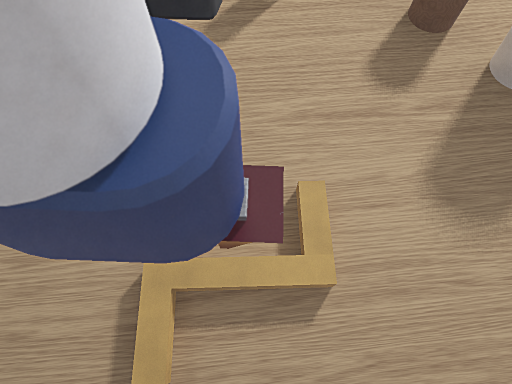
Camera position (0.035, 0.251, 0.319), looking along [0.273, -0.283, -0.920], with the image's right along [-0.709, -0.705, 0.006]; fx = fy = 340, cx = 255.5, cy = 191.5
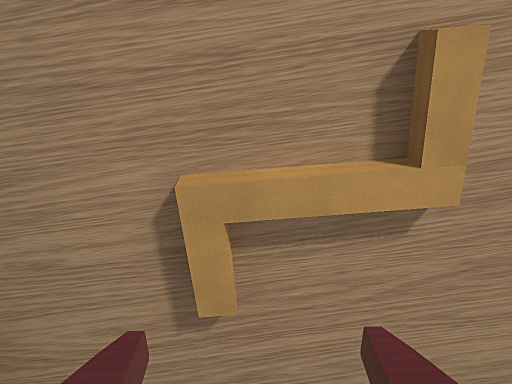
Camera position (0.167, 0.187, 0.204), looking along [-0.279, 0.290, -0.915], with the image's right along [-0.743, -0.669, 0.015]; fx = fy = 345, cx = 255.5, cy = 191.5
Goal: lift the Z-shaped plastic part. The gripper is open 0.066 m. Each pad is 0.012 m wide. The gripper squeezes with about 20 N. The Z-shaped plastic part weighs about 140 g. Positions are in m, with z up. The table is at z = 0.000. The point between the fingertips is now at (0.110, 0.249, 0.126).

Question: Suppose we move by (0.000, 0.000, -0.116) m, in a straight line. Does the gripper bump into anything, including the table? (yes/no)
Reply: yes
